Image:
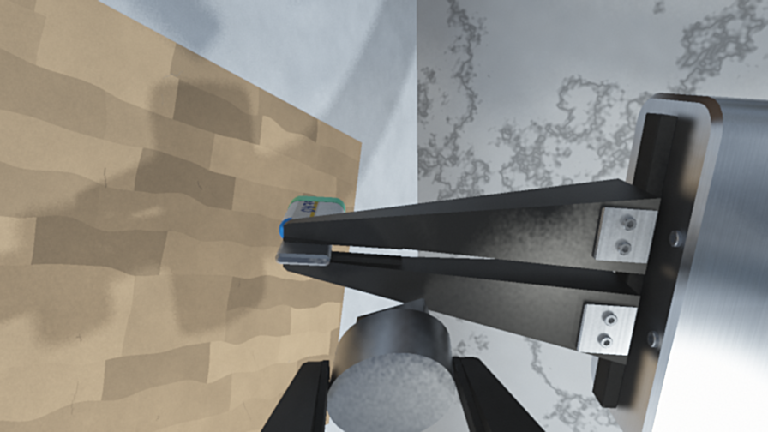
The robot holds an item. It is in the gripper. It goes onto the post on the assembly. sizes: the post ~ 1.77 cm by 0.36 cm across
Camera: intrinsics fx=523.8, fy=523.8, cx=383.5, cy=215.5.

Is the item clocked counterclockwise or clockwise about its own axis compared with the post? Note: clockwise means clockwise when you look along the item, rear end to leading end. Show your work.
Across its leading end, its midline runs from [360, 328] to [428, 309]
Matched to the post, that would run from [358, 316] to [429, 321]
So it's rolled about 22° counterclockwise
Final answer: counterclockwise
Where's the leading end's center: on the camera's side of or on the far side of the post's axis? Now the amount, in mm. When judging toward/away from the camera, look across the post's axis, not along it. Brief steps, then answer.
Leading end at [394, 318], post at [302, 260]
Gap along the axis ≈ 8.2 mm
Pushed straight on, it lands at [392, 307]
Its miss has a component of 43.2 px away from the camera
Scale that way ≈ 2.84 px/mm
Offset = 43.2 / 2.84 = 15.2 mm
Final answer: 15.2 mm to the far side
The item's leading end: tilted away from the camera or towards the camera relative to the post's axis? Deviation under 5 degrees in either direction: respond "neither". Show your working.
If it were straight, the item would be seen about 27° from end-on
It's seen about 26° from end-on
Its rear end leans 27 - 26 = 1° towards the camera, so its leading end points away from the camera
Final answer: neither
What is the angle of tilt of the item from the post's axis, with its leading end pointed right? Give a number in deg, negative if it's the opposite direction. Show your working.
Leading end at [394, 318]
30 mm back along its center line: [391, 370]
If it were straight, that would be at [401, 371]
The difference has a component of 10.1 px left
At about 3.79 px/mm, that's 10.1 / 3.79 = 2.7 mm
Its rear end leans asin(2.7 / 30) = 5° that way, so its leading end points right
Final answer: 5
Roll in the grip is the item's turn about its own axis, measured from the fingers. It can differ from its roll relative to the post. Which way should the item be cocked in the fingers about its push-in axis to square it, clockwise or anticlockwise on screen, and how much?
clockwise, 18°
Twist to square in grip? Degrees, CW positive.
+18°
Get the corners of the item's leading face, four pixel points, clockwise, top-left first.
[356, 316], [424, 297], [432, 321], [364, 339]
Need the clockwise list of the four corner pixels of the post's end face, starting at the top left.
[277, 256], [326, 258], [326, 264], [277, 262]
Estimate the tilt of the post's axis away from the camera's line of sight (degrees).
21
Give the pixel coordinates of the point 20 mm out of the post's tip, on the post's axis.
[294, 285]
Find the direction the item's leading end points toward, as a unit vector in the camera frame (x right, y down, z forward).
[0.04, -0.26, 0.96]
